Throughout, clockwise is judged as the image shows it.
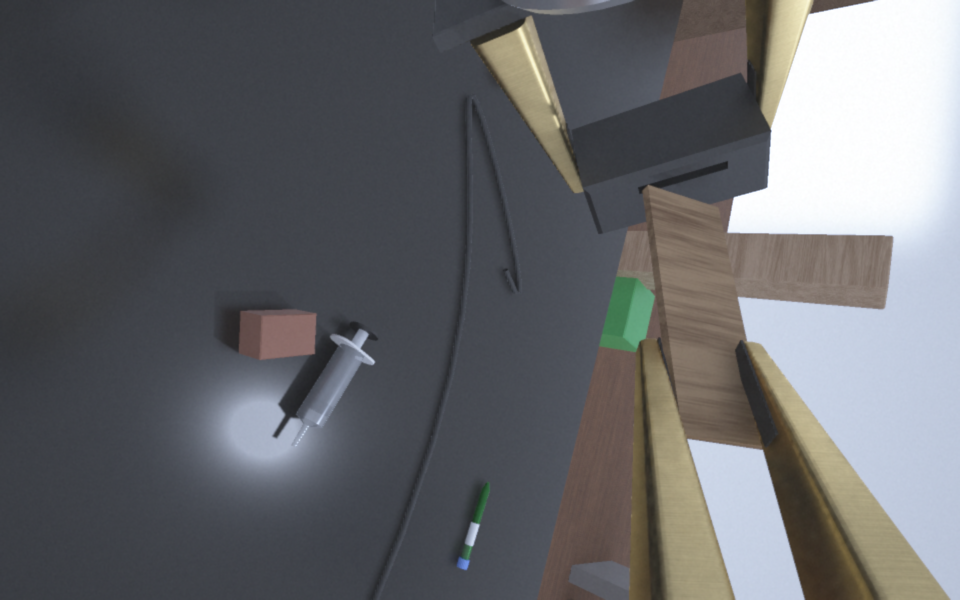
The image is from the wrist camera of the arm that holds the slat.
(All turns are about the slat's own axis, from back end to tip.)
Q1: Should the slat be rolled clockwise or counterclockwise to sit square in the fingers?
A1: counterclockwise
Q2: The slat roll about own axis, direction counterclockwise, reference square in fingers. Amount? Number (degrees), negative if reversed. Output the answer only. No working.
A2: -22
